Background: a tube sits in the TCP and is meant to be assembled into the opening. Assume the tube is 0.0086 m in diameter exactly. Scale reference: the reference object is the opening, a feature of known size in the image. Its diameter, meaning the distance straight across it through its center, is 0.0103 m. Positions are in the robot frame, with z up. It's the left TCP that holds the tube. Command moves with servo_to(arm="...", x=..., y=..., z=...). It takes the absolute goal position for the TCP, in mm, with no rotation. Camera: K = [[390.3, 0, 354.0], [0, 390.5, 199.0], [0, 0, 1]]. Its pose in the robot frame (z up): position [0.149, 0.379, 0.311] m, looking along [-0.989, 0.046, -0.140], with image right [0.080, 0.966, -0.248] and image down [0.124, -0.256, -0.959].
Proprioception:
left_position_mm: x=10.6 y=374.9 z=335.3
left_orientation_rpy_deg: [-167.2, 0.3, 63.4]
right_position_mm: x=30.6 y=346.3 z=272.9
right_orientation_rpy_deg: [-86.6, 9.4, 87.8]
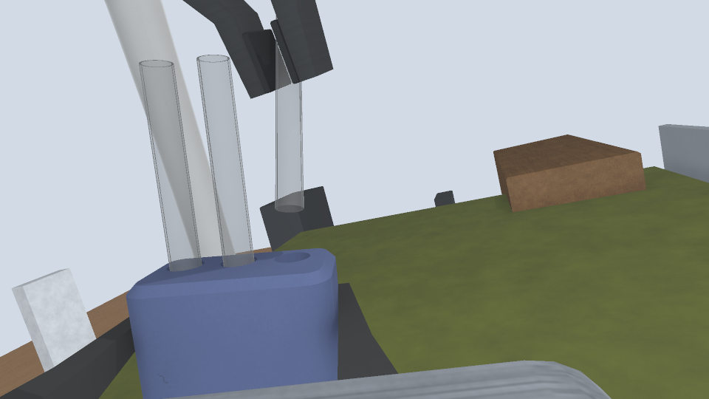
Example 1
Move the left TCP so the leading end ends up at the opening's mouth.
servo_to(arm="left", x=18.3, y=372.8, z=322.4)
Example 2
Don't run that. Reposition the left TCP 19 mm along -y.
servo_to(arm="left", x=10.6, y=355.9, z=335.3)
